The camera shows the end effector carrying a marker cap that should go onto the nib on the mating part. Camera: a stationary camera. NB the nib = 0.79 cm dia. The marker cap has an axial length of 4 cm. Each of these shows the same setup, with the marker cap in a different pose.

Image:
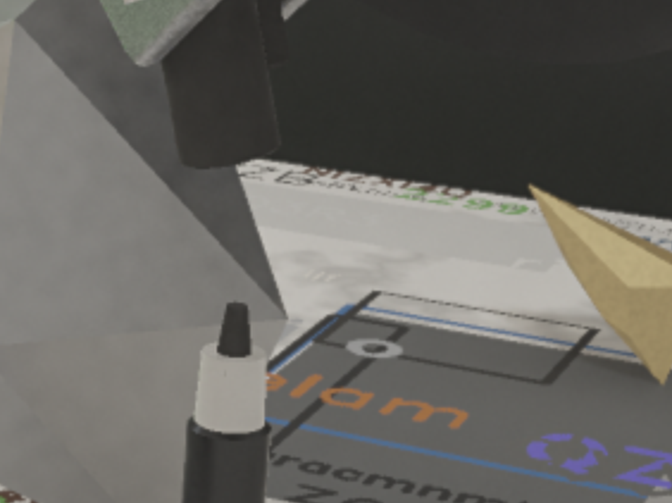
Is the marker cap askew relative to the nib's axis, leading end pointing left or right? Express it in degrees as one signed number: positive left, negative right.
-14
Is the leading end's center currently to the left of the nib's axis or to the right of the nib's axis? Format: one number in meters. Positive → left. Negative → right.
0.0019
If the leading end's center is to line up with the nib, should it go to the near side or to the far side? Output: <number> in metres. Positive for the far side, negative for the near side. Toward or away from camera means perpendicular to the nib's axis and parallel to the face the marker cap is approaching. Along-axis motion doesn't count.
0.0122
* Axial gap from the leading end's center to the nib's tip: 0.0203 m

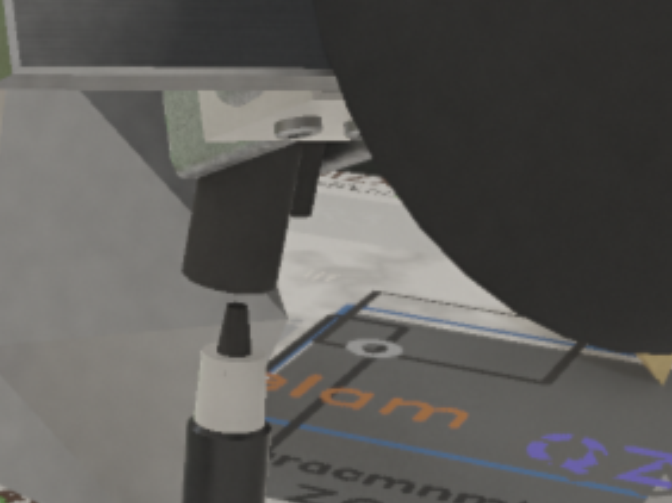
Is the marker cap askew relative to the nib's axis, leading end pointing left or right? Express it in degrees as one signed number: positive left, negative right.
6
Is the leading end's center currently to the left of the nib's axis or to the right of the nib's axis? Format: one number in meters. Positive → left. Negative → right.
0.0012
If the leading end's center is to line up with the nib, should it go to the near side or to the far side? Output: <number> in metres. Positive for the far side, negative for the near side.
0.0009
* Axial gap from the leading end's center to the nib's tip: 0.0032 m

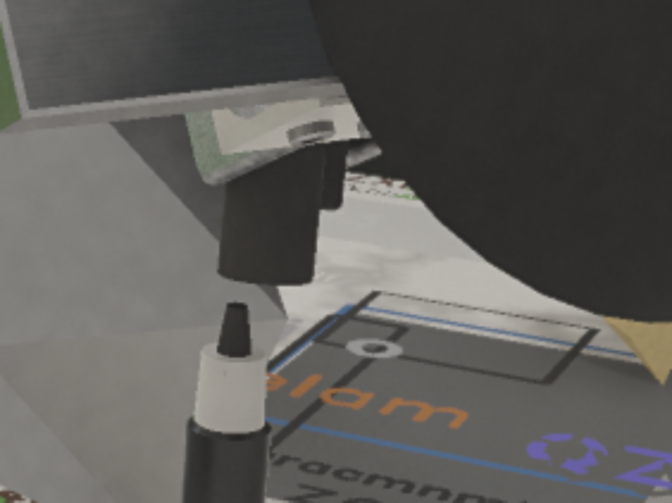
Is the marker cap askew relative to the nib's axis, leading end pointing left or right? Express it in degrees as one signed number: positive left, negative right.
1
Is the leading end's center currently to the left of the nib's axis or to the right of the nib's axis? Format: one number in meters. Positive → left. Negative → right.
-0.0028
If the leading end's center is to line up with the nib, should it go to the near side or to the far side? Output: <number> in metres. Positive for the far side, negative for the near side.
-0.0007
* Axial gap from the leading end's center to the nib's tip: 0.0032 m

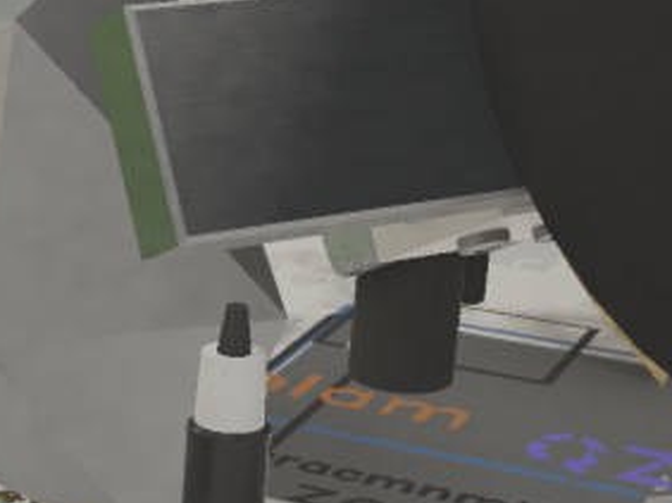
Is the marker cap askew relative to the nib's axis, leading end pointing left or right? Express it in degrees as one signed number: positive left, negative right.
0
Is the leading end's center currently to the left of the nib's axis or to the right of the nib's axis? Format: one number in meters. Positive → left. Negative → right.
-0.0176
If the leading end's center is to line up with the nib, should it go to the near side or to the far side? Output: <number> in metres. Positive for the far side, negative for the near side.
0.0204
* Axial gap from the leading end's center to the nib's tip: 0.0002 m

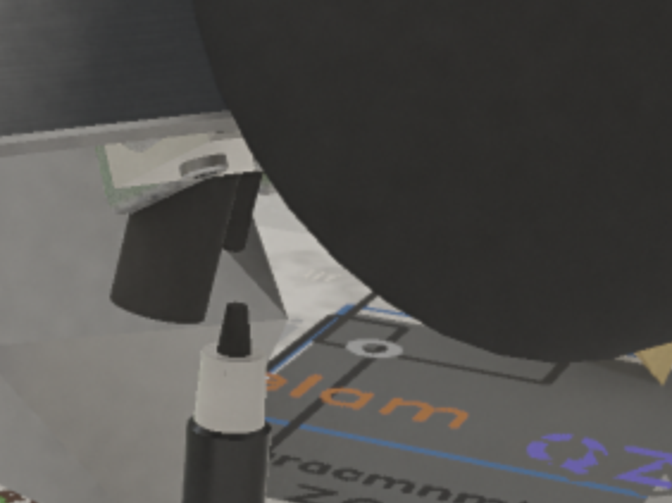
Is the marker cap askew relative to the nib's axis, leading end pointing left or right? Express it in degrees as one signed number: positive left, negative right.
10
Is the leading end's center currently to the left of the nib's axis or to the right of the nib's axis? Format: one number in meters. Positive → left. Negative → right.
0.0088
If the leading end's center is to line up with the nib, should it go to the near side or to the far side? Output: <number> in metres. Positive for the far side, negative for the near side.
0.0073
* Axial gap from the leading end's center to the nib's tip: 0.0012 m

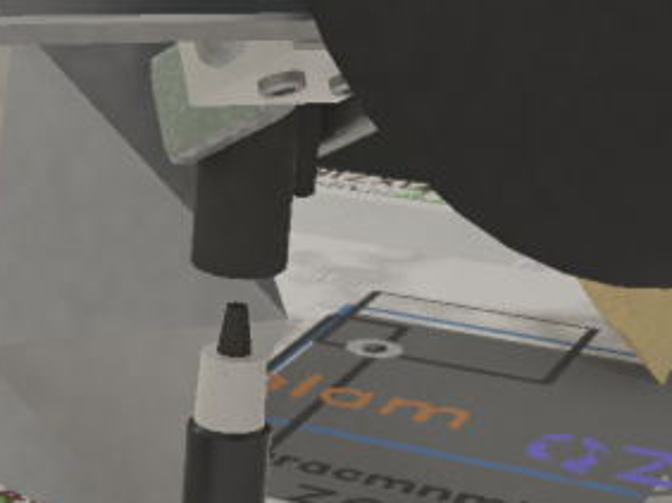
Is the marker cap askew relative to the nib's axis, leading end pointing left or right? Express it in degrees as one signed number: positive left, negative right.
0
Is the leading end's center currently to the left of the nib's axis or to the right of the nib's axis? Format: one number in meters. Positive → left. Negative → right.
0.0002
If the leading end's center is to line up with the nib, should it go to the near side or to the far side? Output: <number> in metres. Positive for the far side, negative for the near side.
0.0001
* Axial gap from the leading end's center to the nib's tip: 0.0046 m

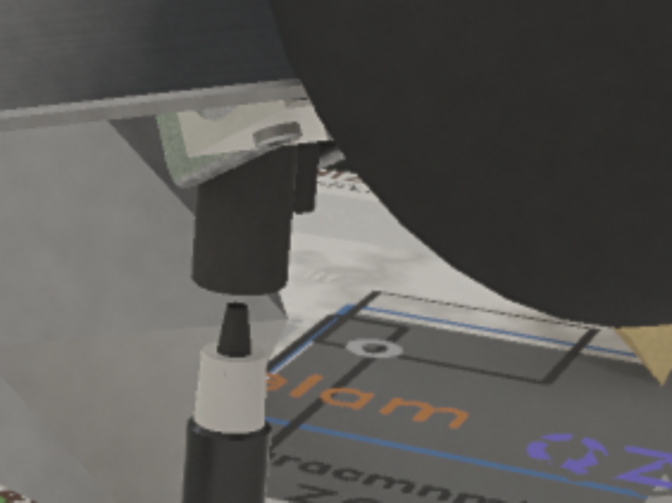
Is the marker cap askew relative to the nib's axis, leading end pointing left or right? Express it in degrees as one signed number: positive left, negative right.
0
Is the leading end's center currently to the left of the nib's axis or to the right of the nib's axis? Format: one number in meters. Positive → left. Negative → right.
0.0000
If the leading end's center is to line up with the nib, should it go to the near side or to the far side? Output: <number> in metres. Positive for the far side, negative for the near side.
0.0000
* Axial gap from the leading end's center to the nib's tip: 0.0027 m

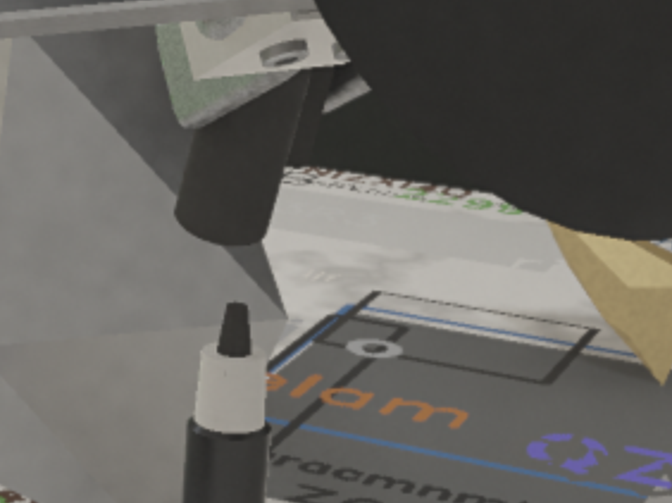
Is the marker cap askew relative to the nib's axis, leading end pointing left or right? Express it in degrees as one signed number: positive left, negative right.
9
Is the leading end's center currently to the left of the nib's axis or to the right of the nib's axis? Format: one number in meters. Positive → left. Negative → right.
0.0025
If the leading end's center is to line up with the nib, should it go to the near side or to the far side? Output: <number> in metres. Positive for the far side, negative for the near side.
-0.0032
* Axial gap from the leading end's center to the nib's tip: 0.0086 m
